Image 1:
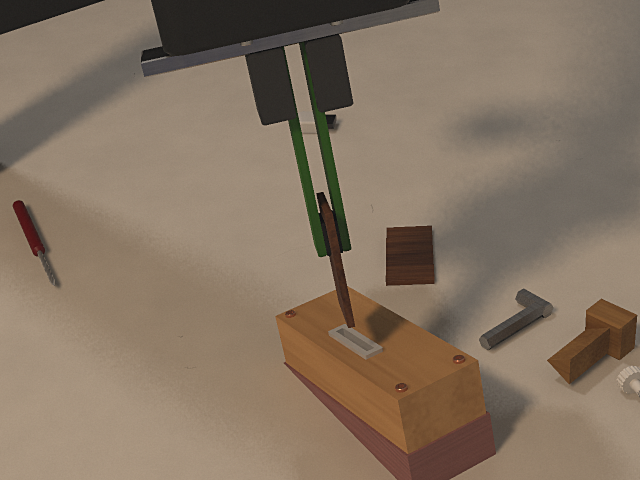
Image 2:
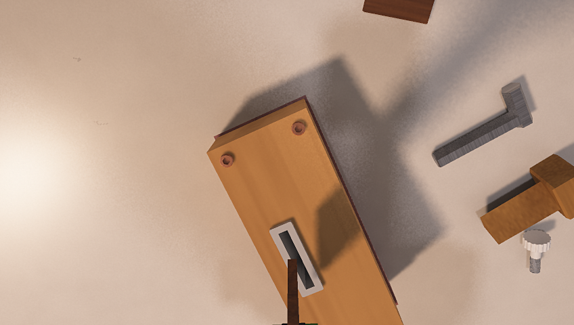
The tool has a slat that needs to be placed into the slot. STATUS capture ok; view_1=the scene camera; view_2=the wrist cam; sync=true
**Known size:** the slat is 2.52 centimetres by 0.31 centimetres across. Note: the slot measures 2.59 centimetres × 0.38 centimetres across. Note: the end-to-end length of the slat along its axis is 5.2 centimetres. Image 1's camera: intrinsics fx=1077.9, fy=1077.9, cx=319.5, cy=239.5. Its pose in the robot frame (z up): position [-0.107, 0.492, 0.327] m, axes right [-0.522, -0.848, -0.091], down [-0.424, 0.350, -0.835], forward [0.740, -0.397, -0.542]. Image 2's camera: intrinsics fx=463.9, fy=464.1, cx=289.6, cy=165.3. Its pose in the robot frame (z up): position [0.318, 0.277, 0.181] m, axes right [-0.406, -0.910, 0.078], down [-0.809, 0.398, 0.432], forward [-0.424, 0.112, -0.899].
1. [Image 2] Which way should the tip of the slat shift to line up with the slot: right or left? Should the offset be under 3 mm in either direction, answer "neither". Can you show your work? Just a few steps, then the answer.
Tip at (293, 291), slot at (296, 260)
Gap along the axis ≈ 14.8 mm
Pushed straight in, it lands at (293, 270)
Its miss has a component of 3.7 px left
Scale that way ≈ 2.6 px/mm
Offset = 3.7 / 2.6 = 1.4 mm
=> neither
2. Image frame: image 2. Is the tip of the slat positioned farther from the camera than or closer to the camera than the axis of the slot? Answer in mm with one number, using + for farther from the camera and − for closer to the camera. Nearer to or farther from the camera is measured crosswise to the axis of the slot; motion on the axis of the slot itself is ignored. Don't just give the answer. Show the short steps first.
Image 2: tip at (293, 291), slot at (296, 260)
Image 1: tip at (346, 314), slot at (354, 339)
Let g be the gap along the axis, d the offset away from image 2's camera, and s the offset to the right in image 2
s ≈ -1.4 mm
In image 2 it looks 10.6 mm out along the axis: 0.46 g + 0.89 d + 0.01 s = 10.6
In image 1 it looks 10.9 mm out along the axis: 0.88 g - 0.48 d + 0.03 s = 10.9
Solving: g = 14.8 mm, d = 4.3 mm
=> 4.3
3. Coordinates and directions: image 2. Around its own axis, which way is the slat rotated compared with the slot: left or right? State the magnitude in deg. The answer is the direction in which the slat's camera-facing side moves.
right, 22 deg
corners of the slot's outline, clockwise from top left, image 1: (335, 331), (343, 327), (374, 347), (366, 351)
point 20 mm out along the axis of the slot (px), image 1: (346, 298)
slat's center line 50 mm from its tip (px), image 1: (324, 206)
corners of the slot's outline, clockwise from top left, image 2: (278, 233), (287, 230), (314, 286), (306, 289)
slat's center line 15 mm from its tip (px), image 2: (294, 315)
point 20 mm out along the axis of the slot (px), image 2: (297, 287)
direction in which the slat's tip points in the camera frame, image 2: [0.00, -0.27, 0.96]
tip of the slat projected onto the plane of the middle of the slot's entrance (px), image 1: (353, 344)
